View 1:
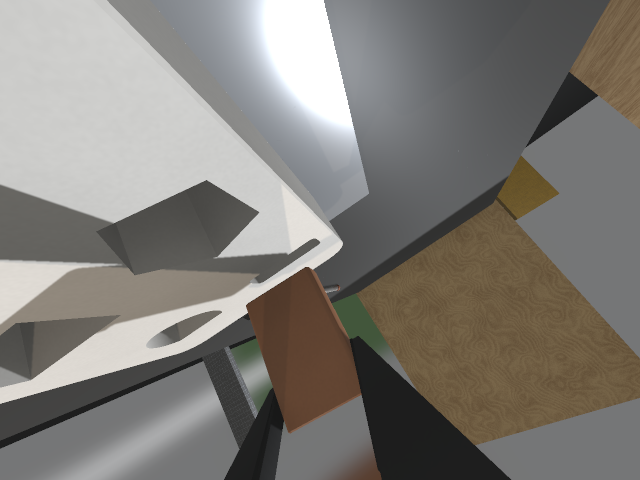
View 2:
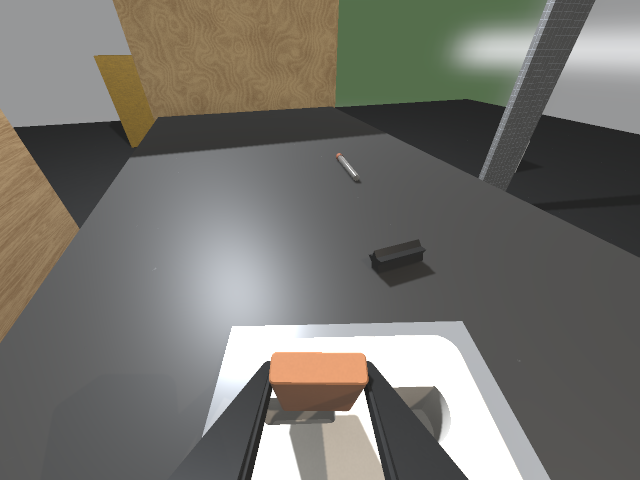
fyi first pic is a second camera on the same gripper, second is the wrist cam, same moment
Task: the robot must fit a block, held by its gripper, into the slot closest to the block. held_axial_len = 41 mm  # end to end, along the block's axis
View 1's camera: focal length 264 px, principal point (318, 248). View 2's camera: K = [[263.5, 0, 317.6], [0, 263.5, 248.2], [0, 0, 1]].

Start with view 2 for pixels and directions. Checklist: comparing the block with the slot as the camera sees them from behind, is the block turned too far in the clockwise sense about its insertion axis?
Yes
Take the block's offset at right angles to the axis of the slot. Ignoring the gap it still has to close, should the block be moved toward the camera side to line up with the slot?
Yes
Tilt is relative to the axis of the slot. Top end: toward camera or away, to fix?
away
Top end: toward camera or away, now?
toward
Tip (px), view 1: (280, 288)
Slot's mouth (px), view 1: (285, 262)
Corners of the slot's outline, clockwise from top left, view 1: (247, 282), (313, 237), (321, 242), (260, 283)
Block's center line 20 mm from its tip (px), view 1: (302, 340)
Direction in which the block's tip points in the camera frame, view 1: [-0.42, -0.77, 0.47]
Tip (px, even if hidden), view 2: (316, 398)
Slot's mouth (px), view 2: (300, 410)
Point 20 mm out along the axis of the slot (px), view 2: (297, 386)
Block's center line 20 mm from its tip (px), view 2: (317, 386)
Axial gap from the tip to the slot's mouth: 7 mm
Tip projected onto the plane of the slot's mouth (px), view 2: (316, 406)
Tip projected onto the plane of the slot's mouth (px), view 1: (272, 272)
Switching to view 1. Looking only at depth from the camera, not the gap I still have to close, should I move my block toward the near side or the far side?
Toward the near side.
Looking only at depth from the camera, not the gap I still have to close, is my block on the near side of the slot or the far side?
It's on the far side.
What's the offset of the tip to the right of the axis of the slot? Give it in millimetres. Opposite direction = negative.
-6
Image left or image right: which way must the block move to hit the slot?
Image right
